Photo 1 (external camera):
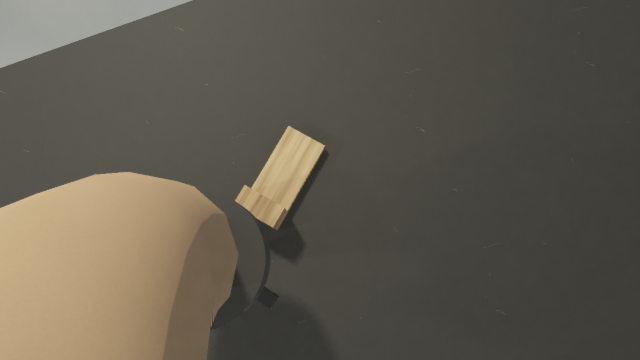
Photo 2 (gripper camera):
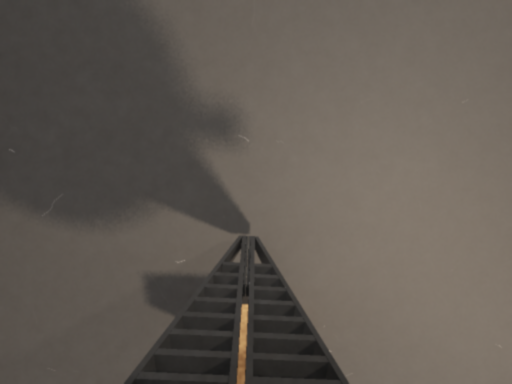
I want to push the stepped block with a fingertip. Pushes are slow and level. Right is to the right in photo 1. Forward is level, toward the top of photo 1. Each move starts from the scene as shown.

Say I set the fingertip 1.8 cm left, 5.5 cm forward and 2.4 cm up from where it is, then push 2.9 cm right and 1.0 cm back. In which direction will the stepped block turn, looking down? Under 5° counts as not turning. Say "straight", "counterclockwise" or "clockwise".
counterclockwise

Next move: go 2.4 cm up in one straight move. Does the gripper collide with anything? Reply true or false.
false

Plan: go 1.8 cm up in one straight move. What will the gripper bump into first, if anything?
Nothing

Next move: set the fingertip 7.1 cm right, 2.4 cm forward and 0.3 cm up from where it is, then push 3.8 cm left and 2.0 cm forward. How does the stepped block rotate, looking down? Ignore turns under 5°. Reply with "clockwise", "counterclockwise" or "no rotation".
clockwise

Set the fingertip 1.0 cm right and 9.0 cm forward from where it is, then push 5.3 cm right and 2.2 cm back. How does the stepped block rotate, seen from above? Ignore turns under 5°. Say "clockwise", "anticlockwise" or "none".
clockwise

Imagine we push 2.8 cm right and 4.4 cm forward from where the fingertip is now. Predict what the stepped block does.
It slides along with almost no turn.

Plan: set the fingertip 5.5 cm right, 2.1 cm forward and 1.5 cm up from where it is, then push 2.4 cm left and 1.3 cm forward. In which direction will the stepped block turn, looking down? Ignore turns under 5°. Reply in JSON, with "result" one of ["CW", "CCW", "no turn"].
{"result": "CW"}

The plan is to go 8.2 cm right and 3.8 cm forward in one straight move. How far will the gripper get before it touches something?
About 4.4 cm

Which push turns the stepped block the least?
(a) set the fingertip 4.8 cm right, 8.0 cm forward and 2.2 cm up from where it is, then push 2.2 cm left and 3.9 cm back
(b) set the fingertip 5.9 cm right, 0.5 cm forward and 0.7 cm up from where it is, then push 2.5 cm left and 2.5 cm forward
(a)

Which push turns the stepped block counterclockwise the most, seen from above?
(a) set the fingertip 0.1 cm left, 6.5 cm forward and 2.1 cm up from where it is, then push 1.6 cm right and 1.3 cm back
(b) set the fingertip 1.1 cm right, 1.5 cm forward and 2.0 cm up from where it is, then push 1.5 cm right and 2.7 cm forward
(a)

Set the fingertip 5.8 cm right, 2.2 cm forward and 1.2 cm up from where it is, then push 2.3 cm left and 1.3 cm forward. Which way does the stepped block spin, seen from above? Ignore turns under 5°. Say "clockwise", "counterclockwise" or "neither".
clockwise

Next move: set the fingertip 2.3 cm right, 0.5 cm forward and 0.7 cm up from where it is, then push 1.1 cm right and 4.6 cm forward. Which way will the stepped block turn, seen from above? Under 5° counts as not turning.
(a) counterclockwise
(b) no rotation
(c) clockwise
b

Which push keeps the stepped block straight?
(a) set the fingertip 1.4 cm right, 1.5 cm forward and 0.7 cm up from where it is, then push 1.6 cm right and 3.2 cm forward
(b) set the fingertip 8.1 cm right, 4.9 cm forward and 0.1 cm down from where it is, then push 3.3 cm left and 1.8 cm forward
(a)
